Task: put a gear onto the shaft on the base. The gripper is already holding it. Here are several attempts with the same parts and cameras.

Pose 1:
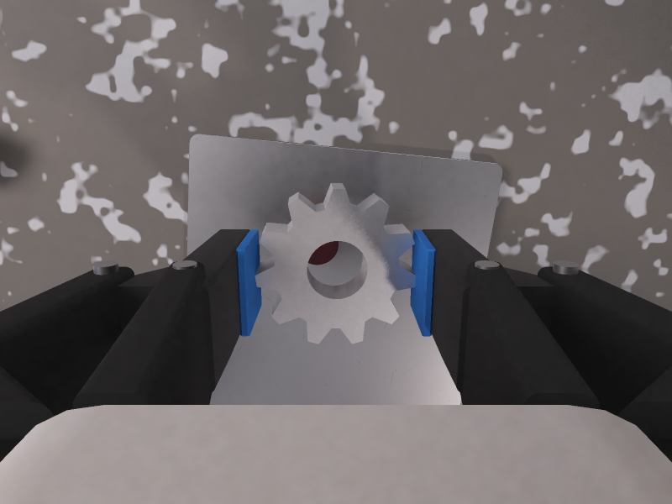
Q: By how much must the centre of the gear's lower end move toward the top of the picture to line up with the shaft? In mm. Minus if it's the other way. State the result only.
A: 2
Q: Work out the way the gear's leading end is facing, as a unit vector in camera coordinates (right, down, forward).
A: [-0.07, -0.26, 0.96]

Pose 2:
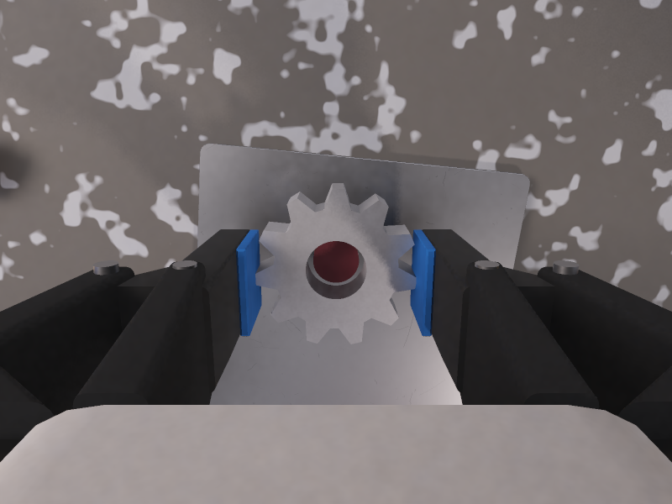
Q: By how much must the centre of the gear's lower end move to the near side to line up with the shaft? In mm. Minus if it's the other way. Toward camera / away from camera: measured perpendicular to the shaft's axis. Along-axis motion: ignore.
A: -1
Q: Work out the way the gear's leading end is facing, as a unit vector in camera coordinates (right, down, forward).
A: [0.00, -0.26, 0.96]

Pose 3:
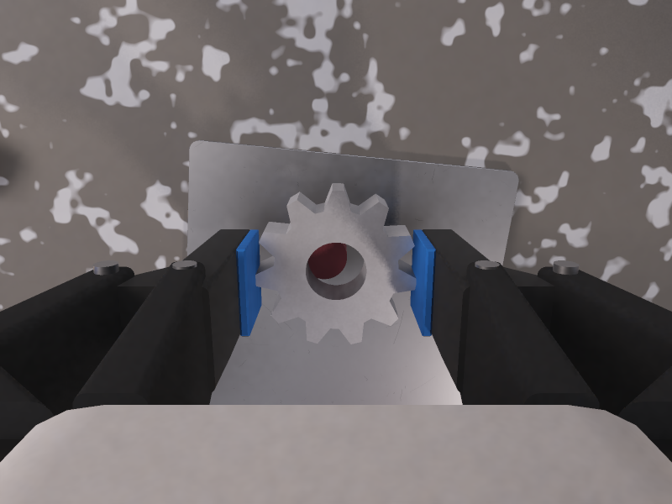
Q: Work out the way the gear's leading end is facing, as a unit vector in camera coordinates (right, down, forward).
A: [0.00, -0.30, 0.96]

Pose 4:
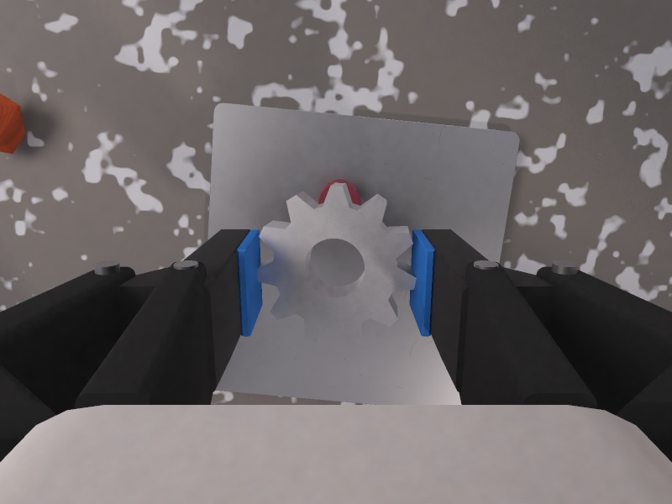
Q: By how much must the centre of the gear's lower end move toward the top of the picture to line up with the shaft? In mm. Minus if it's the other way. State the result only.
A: 14
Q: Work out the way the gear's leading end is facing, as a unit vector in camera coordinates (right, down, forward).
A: [0.10, -0.20, 0.97]

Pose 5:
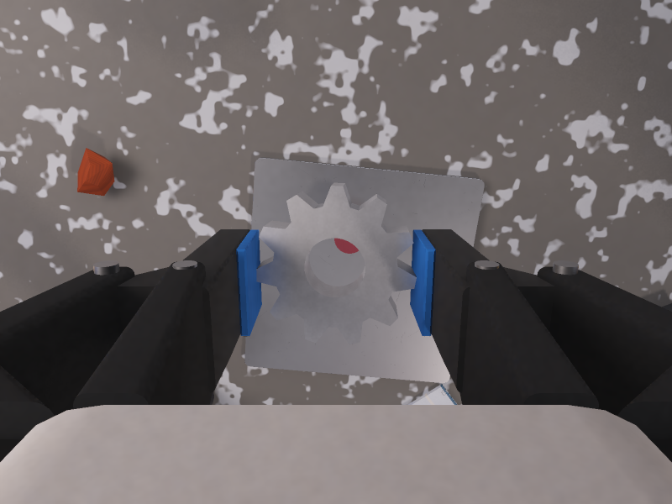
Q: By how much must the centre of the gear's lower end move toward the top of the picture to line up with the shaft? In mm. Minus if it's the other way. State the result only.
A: -13
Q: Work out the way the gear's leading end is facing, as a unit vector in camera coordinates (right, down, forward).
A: [0.07, -0.20, 0.98]
